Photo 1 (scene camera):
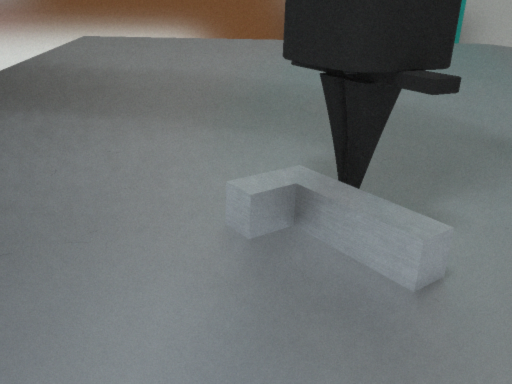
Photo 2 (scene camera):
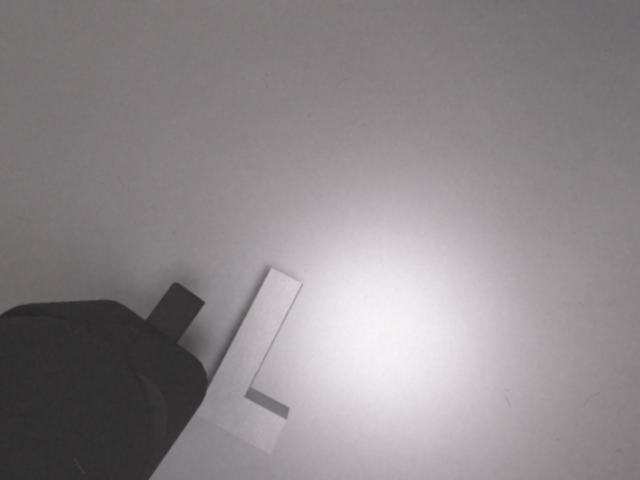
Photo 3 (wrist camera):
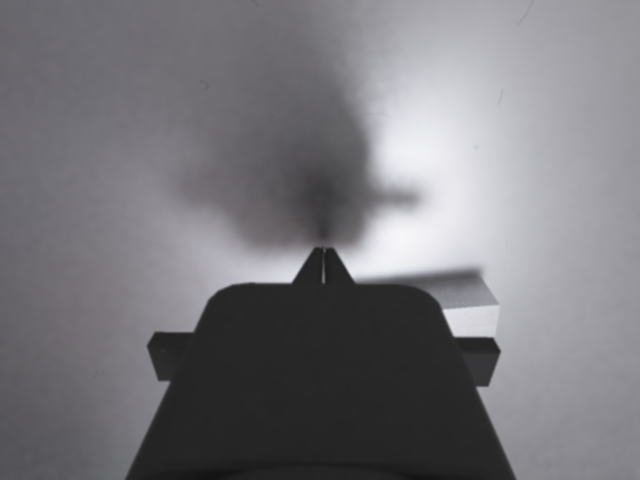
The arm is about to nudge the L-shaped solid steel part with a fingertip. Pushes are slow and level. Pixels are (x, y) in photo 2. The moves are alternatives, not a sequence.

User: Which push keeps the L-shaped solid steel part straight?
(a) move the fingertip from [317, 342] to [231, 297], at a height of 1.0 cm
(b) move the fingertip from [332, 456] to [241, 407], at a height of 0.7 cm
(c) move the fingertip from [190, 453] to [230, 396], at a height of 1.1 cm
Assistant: (c)

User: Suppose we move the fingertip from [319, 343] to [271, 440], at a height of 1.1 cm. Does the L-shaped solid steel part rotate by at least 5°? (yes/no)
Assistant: yes

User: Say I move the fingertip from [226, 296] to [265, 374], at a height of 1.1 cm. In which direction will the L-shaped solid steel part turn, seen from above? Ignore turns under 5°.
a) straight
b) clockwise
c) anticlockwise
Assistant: b

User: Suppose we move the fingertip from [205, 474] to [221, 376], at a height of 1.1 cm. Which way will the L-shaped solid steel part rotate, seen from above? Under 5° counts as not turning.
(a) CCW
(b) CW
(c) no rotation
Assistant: b

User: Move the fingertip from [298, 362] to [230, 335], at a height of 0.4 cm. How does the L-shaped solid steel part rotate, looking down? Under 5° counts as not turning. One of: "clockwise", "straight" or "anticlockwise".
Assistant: anticlockwise

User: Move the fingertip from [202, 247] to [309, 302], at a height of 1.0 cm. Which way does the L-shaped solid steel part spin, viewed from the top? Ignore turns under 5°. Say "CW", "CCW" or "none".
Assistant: CW

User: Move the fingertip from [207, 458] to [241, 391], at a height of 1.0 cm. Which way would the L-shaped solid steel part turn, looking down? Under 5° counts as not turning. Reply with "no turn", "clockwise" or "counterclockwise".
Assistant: no turn

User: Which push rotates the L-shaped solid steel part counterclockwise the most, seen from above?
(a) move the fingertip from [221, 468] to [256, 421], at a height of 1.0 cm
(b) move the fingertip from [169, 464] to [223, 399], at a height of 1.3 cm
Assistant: (a)

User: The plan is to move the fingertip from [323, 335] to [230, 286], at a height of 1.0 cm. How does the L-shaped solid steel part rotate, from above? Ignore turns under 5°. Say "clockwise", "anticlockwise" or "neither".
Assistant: anticlockwise

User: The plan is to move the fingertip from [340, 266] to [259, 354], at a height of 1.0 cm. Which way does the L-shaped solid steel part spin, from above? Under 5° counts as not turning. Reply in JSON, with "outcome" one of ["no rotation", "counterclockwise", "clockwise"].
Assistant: {"outcome": "counterclockwise"}

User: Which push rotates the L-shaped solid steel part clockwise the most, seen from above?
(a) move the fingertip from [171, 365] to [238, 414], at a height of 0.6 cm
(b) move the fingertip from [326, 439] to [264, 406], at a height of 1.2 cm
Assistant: (b)
